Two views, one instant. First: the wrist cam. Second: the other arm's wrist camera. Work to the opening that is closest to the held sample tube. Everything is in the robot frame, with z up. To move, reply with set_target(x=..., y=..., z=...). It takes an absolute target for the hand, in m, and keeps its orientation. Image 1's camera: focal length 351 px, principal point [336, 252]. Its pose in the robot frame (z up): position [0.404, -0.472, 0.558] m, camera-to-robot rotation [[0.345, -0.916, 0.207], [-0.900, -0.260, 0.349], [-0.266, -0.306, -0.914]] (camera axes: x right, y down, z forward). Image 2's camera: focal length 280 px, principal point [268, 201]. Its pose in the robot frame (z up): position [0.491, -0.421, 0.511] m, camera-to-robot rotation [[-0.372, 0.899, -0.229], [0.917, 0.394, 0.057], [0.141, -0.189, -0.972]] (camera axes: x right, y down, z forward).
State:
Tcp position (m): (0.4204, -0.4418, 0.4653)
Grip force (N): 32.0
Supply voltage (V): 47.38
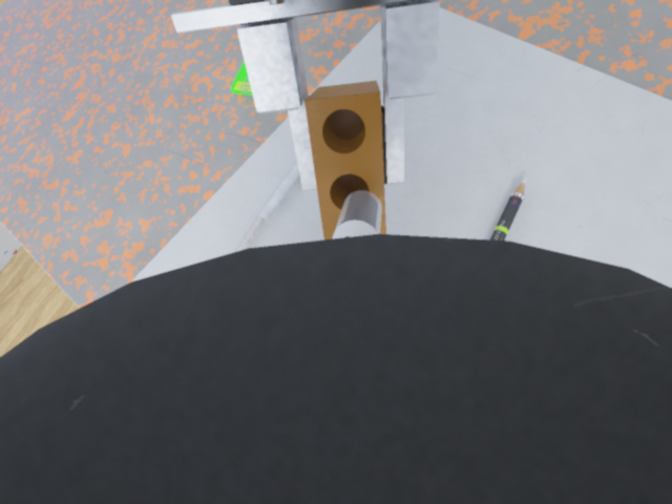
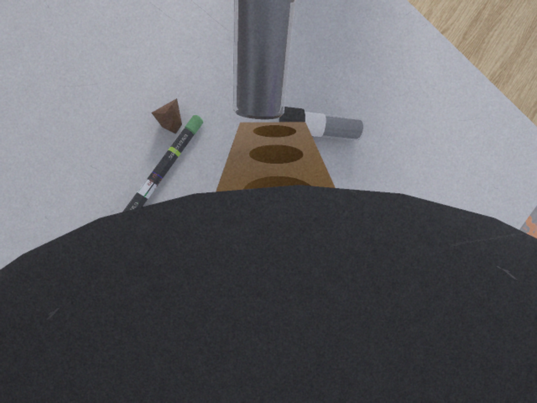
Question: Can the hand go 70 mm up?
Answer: set_target(x=0.4204, y=-0.4418, z=0.5353)
